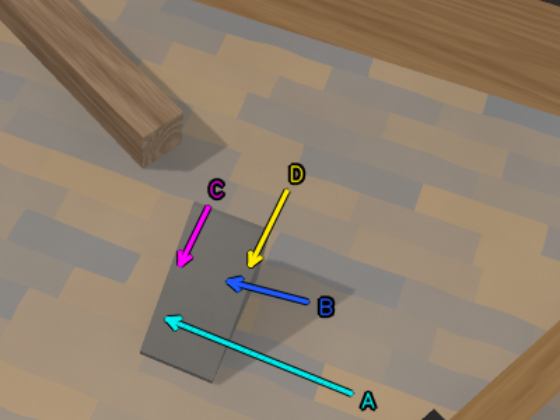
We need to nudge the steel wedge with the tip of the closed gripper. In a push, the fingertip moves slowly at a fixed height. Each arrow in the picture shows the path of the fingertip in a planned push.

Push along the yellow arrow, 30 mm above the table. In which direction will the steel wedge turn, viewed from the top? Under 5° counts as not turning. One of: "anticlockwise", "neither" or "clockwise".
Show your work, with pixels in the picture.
The push goes from [286, 191] to [250, 265].
In the picture, it goes mostly down.
The center of mass is at [209, 285]. Projected to the push's height, it's at [212, 264].
The push's line passes right of the center of mass.
Pushing down, right of the center of mass, turns it clockwise.
Answer: clockwise
